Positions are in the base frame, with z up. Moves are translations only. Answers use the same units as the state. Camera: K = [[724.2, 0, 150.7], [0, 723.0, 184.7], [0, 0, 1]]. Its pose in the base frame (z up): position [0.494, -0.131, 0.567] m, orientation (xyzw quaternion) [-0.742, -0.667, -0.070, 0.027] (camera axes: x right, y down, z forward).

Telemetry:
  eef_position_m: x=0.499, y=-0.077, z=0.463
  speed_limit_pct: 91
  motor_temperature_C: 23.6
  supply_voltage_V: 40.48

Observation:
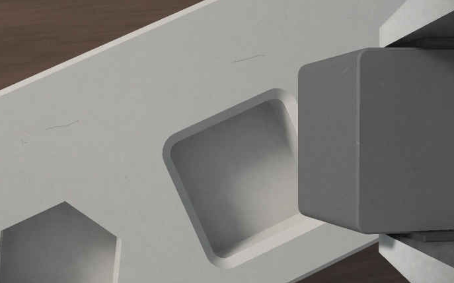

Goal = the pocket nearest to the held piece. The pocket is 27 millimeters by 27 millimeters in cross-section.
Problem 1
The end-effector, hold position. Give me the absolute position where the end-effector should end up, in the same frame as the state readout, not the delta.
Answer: x=0.499, y=-0.077, z=0.463
